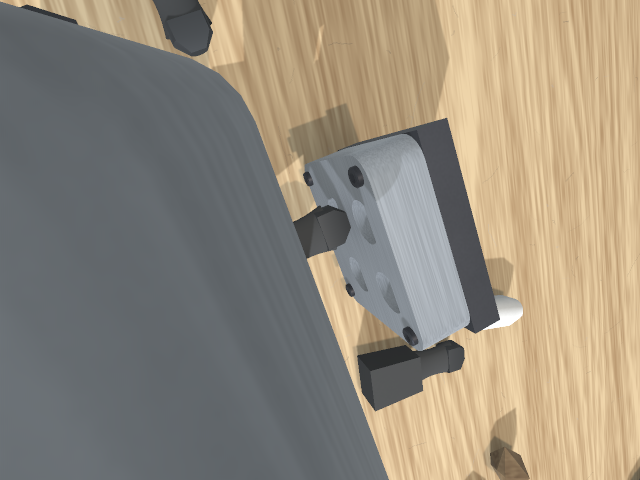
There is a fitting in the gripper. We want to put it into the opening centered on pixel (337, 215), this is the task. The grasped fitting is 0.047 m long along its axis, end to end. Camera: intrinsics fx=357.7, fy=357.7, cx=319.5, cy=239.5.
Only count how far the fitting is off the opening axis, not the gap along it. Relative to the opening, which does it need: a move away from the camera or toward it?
away
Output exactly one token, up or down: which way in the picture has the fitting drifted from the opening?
down
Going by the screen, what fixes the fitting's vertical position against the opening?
Bring it higher
